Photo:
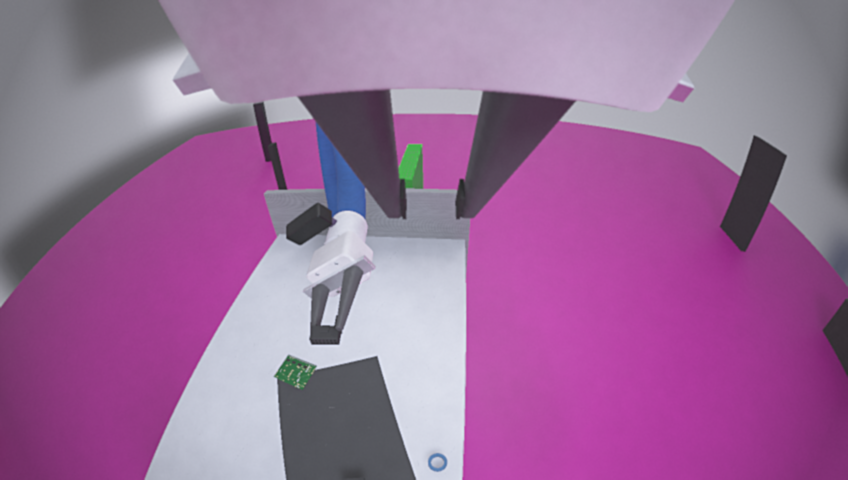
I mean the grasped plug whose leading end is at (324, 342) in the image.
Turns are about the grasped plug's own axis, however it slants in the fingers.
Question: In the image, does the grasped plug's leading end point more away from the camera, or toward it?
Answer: Toward
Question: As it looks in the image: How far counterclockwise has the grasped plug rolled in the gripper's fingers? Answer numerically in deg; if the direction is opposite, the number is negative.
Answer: -31
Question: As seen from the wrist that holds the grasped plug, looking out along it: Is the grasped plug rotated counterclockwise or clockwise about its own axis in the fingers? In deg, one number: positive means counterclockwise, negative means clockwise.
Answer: 31
